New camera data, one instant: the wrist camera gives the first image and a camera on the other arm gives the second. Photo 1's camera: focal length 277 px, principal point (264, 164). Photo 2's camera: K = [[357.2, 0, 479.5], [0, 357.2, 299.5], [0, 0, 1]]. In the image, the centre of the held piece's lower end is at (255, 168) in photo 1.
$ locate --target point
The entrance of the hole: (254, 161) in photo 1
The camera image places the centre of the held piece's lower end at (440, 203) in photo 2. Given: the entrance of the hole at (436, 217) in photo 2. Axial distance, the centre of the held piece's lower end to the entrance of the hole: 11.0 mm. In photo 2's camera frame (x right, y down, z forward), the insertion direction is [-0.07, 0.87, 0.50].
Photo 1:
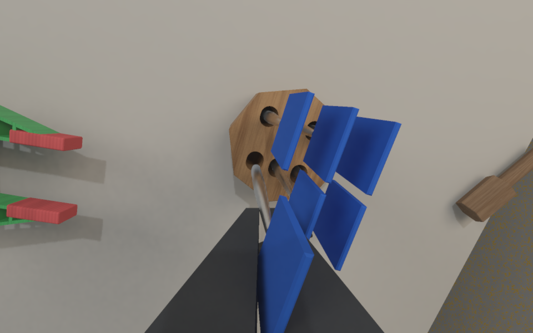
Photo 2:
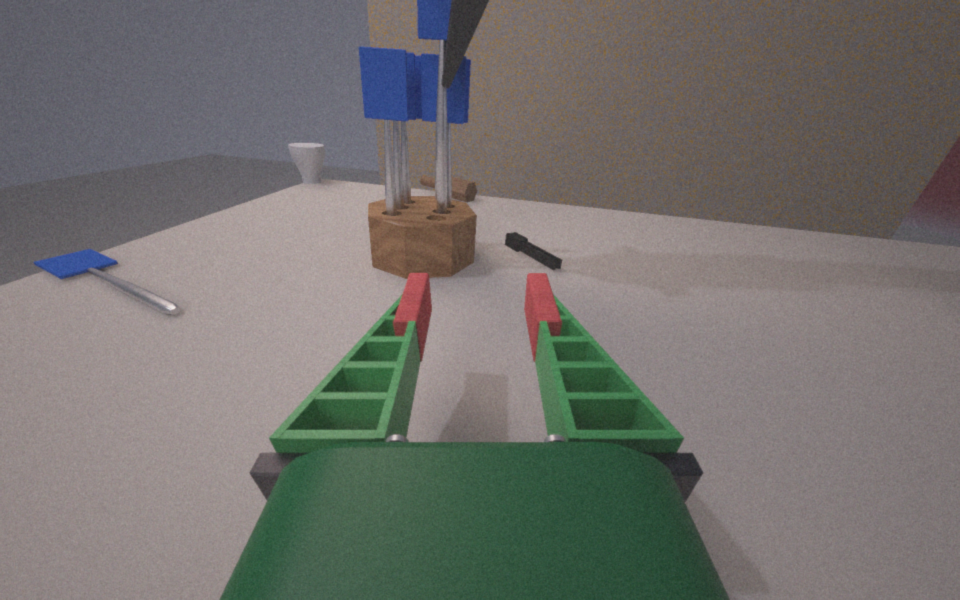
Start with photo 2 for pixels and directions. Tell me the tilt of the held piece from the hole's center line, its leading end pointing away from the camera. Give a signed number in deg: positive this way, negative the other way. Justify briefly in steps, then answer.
If it were straight, the held piece would be seen about 75° from end-on
It's seen about 75° from end-on
Its tail end leans 75 - 75 = 0°
Answer: 0

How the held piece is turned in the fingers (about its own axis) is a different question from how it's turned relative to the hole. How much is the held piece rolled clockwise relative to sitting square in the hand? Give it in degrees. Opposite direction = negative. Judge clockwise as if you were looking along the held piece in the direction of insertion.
+18
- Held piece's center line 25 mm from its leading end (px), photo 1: (257, 178)
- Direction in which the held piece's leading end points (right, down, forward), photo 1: [-0.09, -0.22, 0.97]
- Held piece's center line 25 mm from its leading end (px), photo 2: (441, 168)
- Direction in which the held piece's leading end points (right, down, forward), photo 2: [-0.07, 0.87, 0.50]
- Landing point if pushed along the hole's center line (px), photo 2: (440, 218)
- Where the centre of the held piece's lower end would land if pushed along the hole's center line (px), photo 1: (254, 165)
